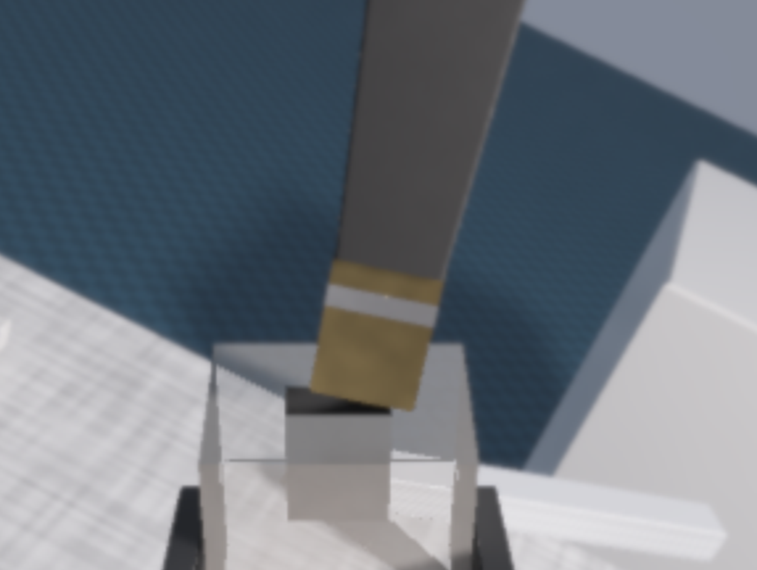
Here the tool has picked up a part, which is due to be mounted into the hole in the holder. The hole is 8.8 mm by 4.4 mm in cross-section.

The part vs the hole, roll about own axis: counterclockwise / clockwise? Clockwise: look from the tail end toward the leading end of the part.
clockwise
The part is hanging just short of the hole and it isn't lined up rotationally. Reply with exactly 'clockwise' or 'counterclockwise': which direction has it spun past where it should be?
clockwise
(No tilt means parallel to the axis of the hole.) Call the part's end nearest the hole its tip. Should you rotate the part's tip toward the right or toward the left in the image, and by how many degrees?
Toward the right, 10°
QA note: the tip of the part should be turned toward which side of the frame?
Right
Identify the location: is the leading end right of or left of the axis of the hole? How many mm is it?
right, 2.0 mm
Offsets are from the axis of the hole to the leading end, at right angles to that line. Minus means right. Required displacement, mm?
2.0 mm
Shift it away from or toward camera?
Away
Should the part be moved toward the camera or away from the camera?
away from the camera
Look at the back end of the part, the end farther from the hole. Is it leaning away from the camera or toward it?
Away
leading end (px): (363, 392)
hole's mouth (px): (338, 400)
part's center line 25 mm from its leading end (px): (430, 69)
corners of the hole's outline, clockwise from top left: (285, 385), (390, 385), (392, 416), (284, 416)
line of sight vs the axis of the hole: 55°
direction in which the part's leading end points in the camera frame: [-0.18, 0.86, 0.48]
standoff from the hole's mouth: 4.1 mm
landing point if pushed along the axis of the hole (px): (362, 434)
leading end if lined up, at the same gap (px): (338, 358)
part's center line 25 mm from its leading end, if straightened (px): (367, 80)
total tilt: 13°
